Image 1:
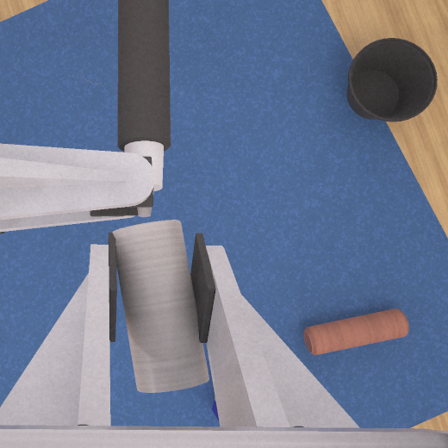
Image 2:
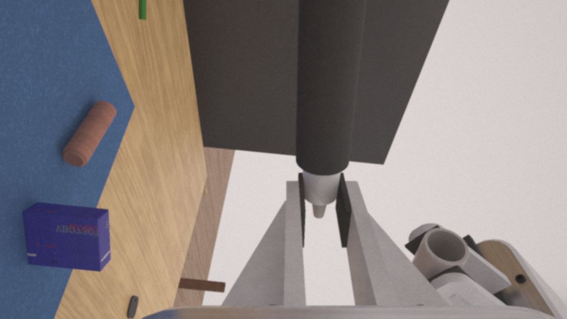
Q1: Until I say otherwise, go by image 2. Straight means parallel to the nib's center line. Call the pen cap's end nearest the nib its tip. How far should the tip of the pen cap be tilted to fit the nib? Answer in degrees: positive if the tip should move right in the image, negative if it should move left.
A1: -6°
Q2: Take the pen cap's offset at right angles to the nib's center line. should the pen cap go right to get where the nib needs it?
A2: no
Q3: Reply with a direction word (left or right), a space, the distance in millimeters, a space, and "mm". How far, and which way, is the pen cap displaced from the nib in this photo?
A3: right 52 mm
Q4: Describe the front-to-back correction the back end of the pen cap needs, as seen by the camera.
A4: Leaning toward the camera
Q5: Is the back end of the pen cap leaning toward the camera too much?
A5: No
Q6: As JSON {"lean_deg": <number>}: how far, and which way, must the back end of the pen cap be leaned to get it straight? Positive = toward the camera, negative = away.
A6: {"lean_deg": 8}
